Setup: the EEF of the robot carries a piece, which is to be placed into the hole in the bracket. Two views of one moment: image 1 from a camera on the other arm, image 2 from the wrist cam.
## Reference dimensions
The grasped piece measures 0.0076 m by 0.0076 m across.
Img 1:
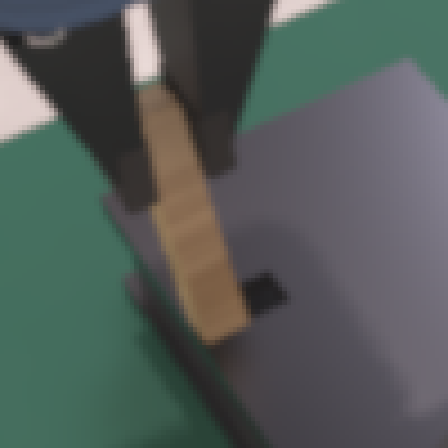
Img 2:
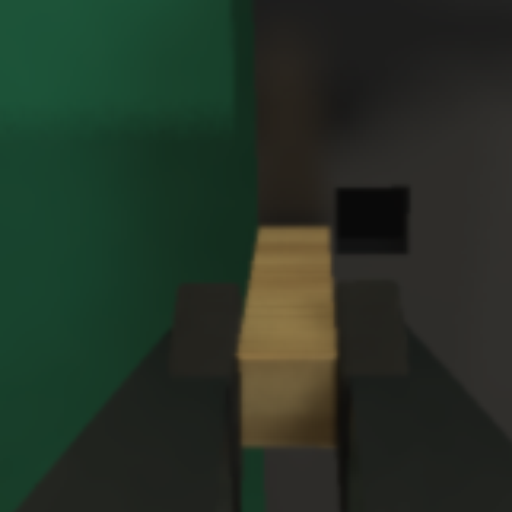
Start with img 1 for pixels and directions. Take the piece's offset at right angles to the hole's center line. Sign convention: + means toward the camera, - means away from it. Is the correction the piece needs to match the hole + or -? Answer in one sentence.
The correction is -.

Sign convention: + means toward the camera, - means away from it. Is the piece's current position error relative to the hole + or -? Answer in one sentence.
The error is +.

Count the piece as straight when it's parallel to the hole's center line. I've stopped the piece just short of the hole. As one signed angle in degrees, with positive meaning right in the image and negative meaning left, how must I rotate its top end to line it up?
5°

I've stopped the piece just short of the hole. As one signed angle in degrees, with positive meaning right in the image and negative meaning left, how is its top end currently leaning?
-5°

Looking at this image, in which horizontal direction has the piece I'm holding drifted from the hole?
To the left.

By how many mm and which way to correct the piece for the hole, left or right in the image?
7.2 mm right

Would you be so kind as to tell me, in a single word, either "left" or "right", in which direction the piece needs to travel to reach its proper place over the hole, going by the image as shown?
right

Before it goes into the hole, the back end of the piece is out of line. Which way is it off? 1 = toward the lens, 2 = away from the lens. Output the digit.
2

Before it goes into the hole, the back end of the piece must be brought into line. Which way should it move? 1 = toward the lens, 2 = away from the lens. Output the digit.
1
